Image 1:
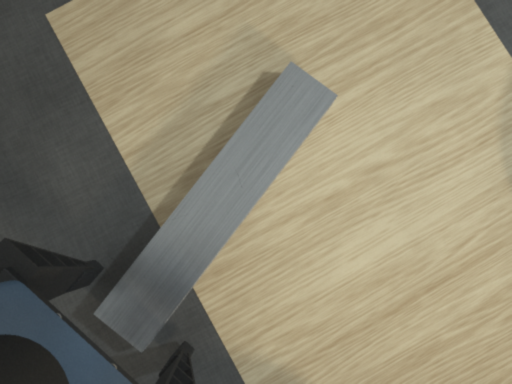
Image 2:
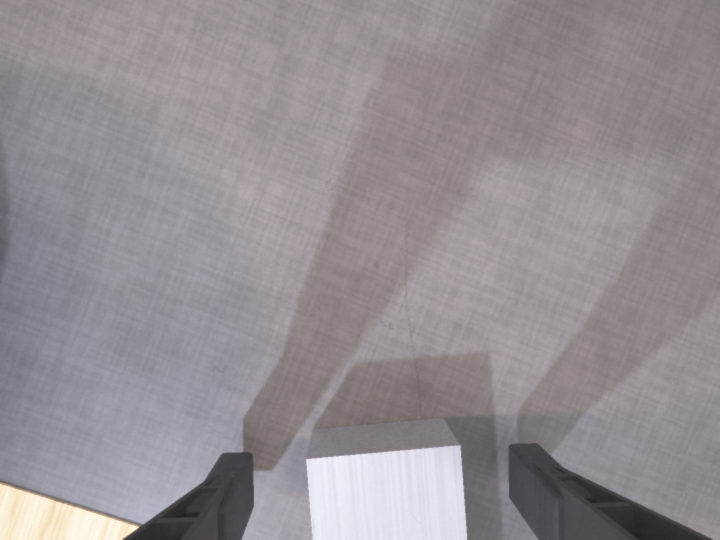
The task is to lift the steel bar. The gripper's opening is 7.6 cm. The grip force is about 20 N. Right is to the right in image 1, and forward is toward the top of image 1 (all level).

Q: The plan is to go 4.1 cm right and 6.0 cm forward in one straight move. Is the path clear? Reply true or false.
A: true
